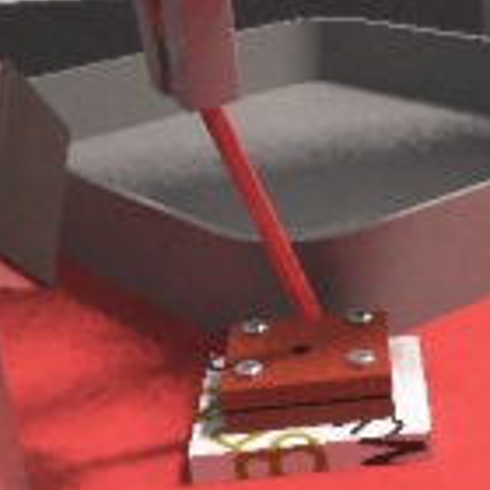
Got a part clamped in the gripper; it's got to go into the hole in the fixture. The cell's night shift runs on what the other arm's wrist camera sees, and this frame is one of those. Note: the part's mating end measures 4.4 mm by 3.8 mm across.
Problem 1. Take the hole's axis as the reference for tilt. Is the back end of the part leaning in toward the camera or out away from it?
toward

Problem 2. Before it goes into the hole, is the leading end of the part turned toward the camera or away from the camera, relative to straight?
away

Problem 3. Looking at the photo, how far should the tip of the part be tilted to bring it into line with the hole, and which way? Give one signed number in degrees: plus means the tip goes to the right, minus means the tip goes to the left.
-16°

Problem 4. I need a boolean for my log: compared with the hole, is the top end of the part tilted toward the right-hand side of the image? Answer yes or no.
no

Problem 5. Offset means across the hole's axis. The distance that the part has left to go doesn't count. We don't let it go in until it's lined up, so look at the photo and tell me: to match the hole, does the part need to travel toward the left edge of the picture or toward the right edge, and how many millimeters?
Toward the left edge, 3.4 mm
